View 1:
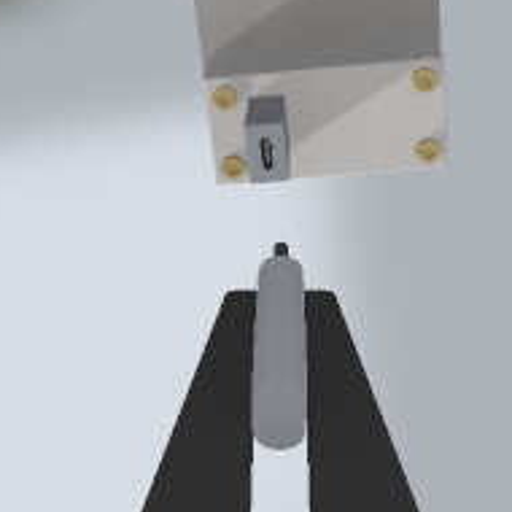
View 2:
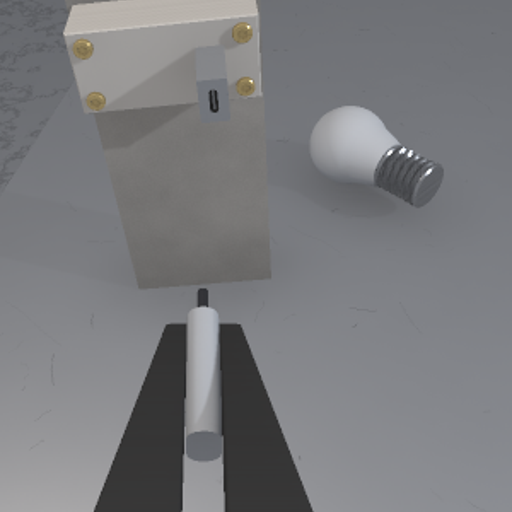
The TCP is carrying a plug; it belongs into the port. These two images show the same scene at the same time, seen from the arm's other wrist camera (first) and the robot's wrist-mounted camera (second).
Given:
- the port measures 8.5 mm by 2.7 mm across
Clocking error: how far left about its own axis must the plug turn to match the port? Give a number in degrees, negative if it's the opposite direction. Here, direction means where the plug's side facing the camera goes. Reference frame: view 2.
6

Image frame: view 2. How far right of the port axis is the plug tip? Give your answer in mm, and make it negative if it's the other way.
-5.1

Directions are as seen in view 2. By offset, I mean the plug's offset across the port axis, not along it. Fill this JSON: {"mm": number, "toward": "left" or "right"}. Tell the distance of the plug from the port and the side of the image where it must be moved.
{"mm": 5.1, "toward": "right"}

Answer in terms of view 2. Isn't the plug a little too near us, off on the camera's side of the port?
No

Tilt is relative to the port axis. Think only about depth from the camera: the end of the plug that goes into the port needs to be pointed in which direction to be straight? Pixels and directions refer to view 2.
Toward the camera

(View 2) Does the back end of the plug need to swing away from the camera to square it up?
Yes
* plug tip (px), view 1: (281, 263)
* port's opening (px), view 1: (266, 153)
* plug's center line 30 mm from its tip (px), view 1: (279, 377)
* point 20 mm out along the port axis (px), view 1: (263, 186)
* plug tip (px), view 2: (202, 299)
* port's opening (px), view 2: (213, 101)
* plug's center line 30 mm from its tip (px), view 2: (203, 411)
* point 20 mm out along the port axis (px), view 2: (215, 138)
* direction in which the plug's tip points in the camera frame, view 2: [-0.01, -0.65, 0.76]
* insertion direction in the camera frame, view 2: [-0.02, -0.67, 0.74]
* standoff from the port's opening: 72.5 mm
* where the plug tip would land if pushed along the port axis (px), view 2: (198, 127)
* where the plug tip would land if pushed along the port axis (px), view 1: (286, 116)
